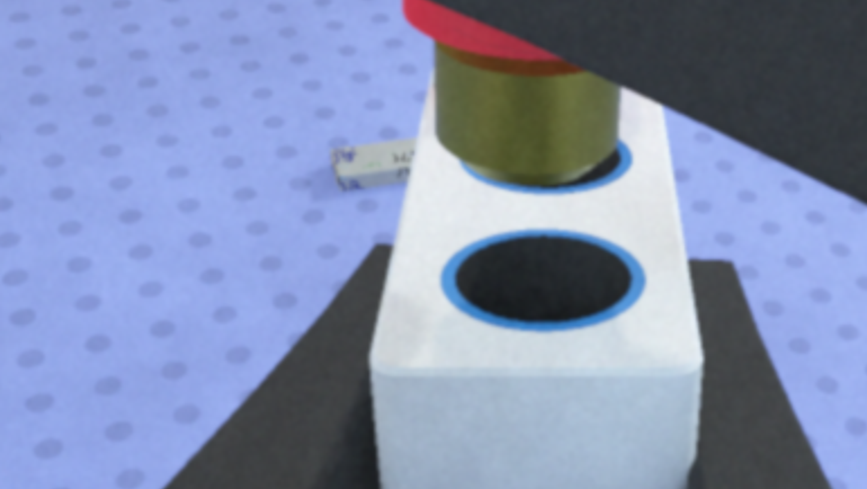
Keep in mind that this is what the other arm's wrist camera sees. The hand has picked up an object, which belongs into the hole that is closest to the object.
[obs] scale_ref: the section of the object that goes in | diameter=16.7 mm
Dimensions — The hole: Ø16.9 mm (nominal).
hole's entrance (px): [544, 277]
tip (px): [527, 156]
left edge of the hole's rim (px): [454, 277]
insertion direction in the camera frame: [-0.06, 0.84, 0.54]
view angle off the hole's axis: 60°
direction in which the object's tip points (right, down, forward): [-0.10, 0.83, 0.55]
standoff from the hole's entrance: 11.4 mm
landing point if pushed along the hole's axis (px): [528, 264]
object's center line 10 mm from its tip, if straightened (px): [525, 53]
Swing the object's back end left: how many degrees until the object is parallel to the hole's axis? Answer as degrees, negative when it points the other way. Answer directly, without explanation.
2
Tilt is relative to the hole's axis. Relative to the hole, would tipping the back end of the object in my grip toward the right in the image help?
No
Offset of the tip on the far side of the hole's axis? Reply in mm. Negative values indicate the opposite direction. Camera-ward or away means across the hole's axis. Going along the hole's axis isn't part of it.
2.5
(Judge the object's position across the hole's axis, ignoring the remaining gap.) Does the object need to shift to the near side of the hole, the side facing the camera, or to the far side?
near
